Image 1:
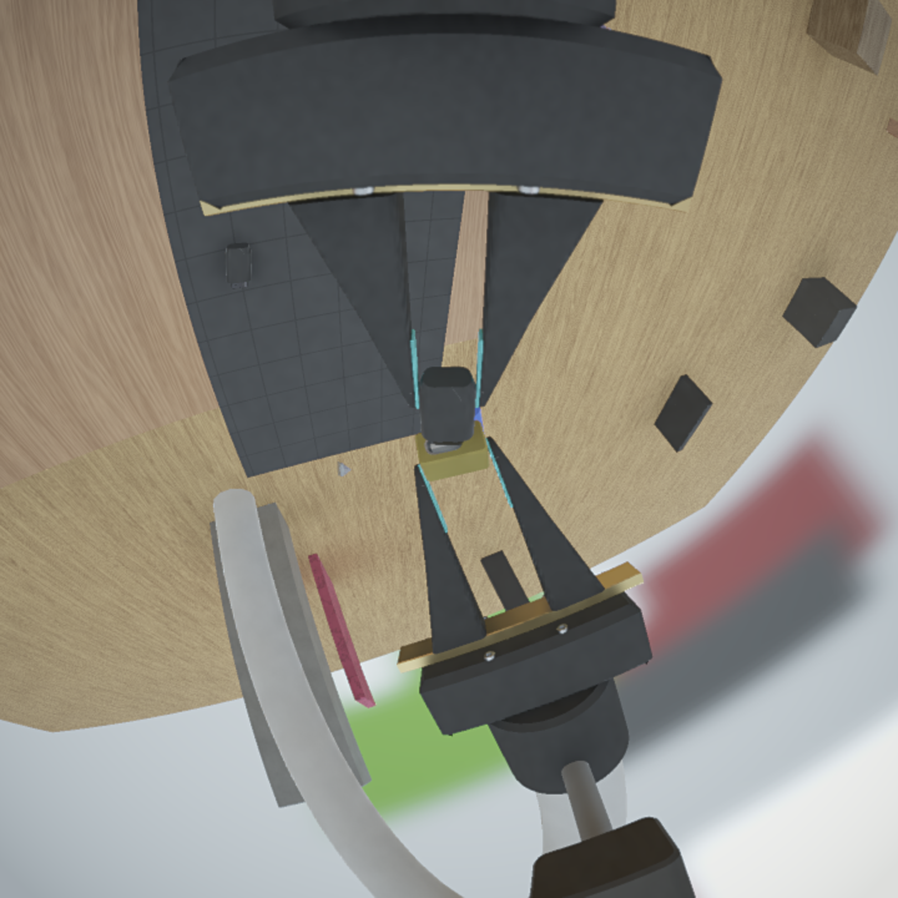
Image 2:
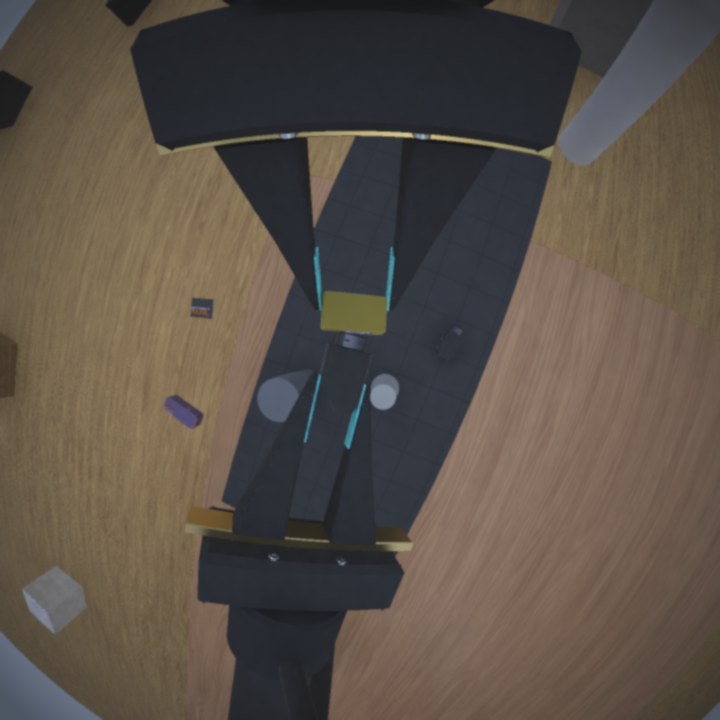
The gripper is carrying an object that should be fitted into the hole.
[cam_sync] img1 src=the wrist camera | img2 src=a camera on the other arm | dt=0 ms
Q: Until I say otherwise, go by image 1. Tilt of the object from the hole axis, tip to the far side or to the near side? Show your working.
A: If it were straight, the object would be seen about 31° from end-on
It's seen about 37° from end-on
Its tail end leans 37 - 31 = 6° to the far side, so its tip points to the near side
=> near side
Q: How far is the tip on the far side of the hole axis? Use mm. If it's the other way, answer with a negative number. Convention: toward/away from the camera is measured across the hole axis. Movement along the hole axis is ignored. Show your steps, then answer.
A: Image 1: tip at (447, 438), hole at (443, 442)
Image 2: tip at (353, 334), hole at (357, 332)
Let g be the gap along the axis, d the offset away from image 1's camera, and s the offset to the right in image 1
s ≈ 2.0 mm
In image 1 it looks 1.1 mm out along the axis: 0.51 g + 0.86 d - 0.01 s = 1.1
In image 2 it looks 1.3 mm out along the axis: 1.0 g + 0.06 d = 1.3
Solving: g = 1.3 mm, d = 0.6 mm
=> 0.6
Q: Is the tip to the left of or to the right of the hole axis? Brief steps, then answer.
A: Tip at (447, 438), hole at (443, 442)
Gap along the axis ≈ 1.2 mm
Pushed straight in, it lands at (448, 440)
Its miss has a component of 5.1 px right
Scale that way ≈ 2.48 px/mm
Offset = 5.1 / 2.48 = 2.1 mm
=> right
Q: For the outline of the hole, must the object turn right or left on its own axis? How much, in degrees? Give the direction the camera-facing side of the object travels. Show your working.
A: Across its tip, its midline runs from (430, 438) to (464, 438)
Matched to the hole, that would run from (431, 441) to (464, 436)
So it's rolled about 10° left
=> 10° right
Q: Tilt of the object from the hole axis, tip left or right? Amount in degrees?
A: 9° left
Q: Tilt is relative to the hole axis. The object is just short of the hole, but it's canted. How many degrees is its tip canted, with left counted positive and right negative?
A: +9°
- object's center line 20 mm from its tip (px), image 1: (447, 405)
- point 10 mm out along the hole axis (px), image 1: (439, 430)
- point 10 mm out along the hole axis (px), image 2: (356, 354)
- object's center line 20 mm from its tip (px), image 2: (342, 377)
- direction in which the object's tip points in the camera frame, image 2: [0.24, -0.97, -0.09]
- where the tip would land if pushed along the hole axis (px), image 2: (353, 332)
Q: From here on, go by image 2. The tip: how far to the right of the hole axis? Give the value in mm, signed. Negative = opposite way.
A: -2.1
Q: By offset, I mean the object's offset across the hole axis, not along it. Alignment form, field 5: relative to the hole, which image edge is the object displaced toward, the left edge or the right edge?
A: Left edge
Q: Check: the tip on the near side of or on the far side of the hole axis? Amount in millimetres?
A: 0.5 mm to the far side
